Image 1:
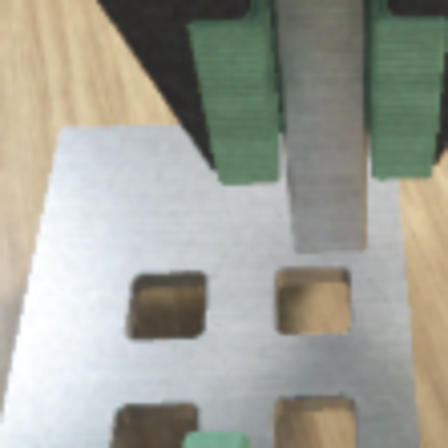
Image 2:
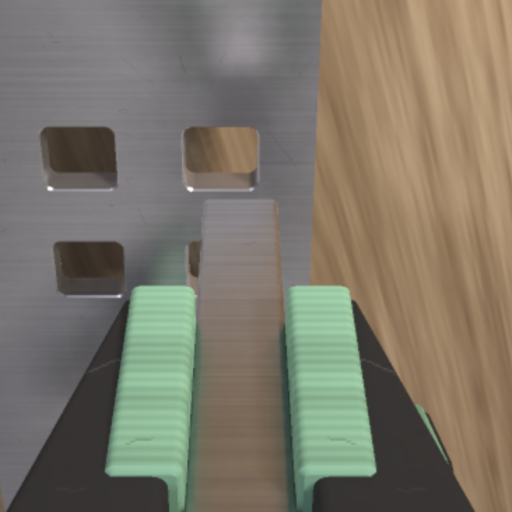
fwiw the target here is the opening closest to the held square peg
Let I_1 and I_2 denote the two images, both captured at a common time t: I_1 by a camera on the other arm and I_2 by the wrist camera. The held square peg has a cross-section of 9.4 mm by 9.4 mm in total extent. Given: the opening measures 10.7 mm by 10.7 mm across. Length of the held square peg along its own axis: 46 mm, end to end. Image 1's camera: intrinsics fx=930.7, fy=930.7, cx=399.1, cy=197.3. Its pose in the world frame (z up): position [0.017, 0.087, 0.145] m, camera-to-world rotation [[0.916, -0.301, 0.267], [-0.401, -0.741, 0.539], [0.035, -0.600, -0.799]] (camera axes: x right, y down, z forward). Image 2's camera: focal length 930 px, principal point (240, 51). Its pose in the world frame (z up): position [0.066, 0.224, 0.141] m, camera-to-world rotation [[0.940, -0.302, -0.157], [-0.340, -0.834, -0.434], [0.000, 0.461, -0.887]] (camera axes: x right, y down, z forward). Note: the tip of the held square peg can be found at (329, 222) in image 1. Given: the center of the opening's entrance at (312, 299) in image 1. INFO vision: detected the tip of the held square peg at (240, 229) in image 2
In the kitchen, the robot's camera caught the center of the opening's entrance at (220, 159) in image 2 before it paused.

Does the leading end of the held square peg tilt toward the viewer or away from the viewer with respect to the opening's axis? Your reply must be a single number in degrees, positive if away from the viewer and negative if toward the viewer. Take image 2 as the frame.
1
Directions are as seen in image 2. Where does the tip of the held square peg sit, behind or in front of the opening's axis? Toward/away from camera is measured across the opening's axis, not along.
In front
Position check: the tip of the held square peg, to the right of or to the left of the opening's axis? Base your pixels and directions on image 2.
Right
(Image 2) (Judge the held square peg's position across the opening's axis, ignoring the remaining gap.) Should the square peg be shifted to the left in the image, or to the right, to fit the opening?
It should be shifted to the left.
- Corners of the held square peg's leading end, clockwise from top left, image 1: (293, 195), (364, 193), (367, 251), (292, 254)
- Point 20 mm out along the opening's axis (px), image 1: (306, 217)
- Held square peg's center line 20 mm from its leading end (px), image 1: (324, 116)
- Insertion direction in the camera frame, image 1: [-0.03, 0.60, 0.80]
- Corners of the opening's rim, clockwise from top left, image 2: (182, 128), (257, 128), (257, 189), (184, 189)
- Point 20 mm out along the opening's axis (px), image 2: (217, 249)
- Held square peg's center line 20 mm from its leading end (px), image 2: (240, 343)
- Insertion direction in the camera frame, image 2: [0.00, -0.46, 0.89]
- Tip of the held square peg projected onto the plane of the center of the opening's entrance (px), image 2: (240, 153)
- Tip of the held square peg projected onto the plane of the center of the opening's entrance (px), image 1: (332, 292)
